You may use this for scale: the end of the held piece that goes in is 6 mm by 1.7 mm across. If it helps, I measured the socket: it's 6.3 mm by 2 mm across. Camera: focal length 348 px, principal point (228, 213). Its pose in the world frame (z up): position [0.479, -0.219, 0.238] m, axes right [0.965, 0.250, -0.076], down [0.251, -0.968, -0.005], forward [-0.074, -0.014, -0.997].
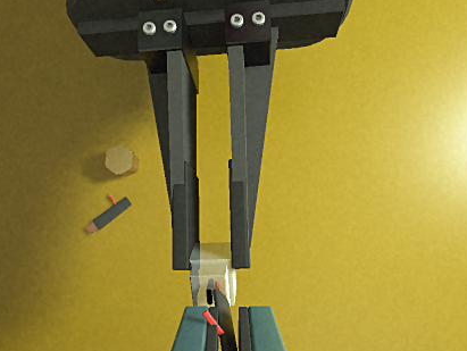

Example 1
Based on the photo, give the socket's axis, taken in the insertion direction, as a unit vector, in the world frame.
[-0.09, 0.33, -0.94]

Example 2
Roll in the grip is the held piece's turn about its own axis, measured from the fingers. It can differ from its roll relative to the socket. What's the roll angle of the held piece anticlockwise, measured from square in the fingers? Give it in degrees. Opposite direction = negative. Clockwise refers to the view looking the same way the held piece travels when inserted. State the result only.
31

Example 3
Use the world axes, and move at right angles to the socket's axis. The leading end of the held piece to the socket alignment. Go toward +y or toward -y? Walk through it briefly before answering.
Move to the right ≈ -2.7 mm, along [1.00, 0.06, -0.07]
Move away from the viewer ≈ 5.0 mm, along [0.04, -0.94, -0.34]
y: -2.7 × 0.06 + 5.0 × -0.94 = -4.9 mm
So: -y

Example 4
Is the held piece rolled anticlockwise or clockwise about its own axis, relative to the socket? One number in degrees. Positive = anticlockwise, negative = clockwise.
27

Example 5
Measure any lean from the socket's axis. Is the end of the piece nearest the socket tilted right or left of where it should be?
left

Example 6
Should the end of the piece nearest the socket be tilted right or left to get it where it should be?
right

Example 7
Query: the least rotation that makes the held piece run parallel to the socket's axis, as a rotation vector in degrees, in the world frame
[2, -10, -4]

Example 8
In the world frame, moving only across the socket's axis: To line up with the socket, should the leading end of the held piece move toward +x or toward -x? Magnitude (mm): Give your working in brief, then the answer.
Move to the right ≈ -2.7 mm, along [1.00, 0.06, -0.07]
Move away from the viewer ≈ 5.0 mm, along [0.04, -0.94, -0.34]
x: -2.7 × 1.0 + 5.0 × 0.04 = -2.5 mm
So: 2.5 mm -x

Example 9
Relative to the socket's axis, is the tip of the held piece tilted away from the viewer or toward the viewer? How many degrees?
2° away

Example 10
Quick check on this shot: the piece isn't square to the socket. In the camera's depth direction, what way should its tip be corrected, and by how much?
Toward the camera, 2°

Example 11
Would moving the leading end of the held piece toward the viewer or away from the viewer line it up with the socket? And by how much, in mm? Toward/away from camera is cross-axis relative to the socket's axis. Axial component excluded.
5.0 mm away

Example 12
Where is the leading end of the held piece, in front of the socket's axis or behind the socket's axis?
In front
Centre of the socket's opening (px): (209, 297)
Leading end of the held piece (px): (219, 287)
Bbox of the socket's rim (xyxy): [205, 289, 212, 304]
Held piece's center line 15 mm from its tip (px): (223, 315)

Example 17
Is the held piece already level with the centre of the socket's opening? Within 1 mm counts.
Yes
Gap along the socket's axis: 0.9 mm
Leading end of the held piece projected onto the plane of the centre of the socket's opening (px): (219, 286)
